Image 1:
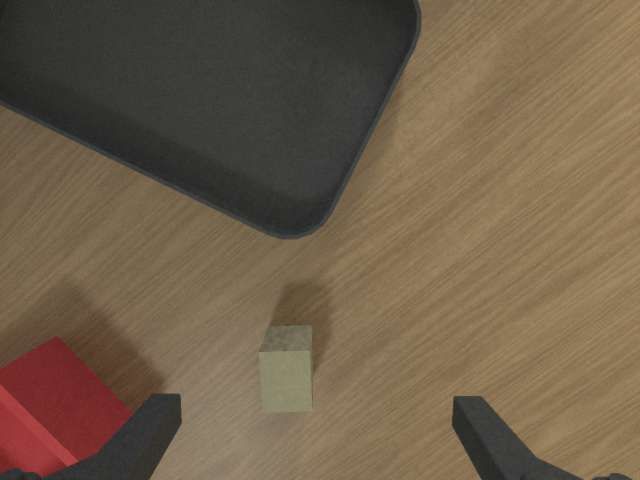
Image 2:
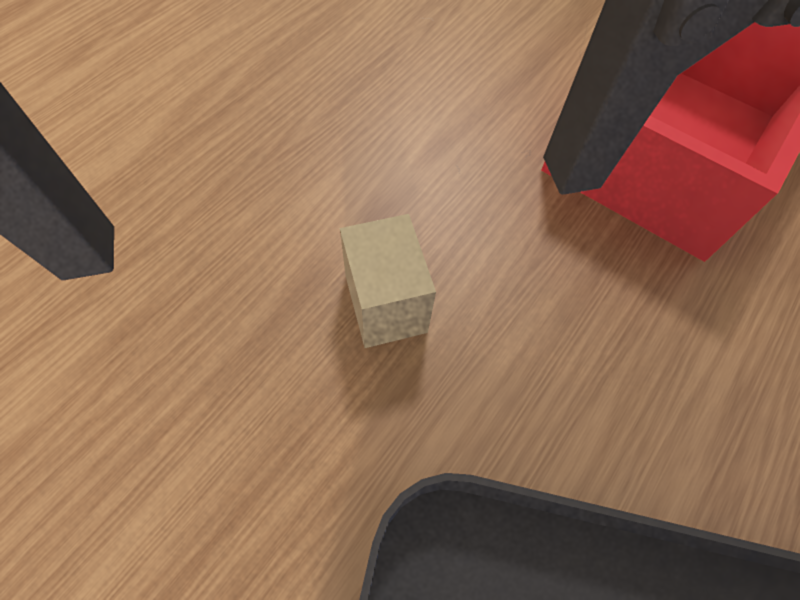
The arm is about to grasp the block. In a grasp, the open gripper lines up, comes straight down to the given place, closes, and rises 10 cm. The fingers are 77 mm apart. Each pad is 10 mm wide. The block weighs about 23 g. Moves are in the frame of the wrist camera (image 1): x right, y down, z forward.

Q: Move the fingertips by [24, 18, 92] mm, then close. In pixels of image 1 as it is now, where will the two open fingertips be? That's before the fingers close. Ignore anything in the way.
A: [290, 366] and [436, 367]

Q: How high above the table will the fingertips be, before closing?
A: 17 mm

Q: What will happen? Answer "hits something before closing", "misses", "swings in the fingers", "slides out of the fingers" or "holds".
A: hits something before closing
